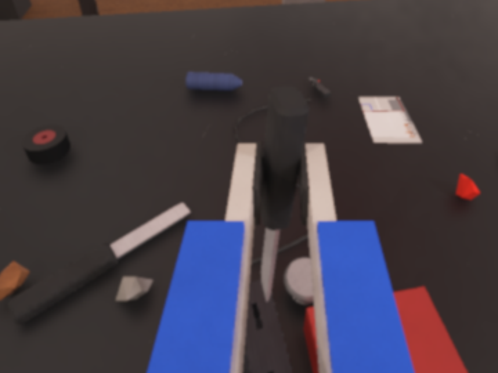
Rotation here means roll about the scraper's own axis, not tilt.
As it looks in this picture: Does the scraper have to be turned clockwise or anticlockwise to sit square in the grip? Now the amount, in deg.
Clockwise, 16°

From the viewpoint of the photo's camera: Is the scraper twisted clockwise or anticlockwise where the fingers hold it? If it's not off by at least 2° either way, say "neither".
Anticlockwise
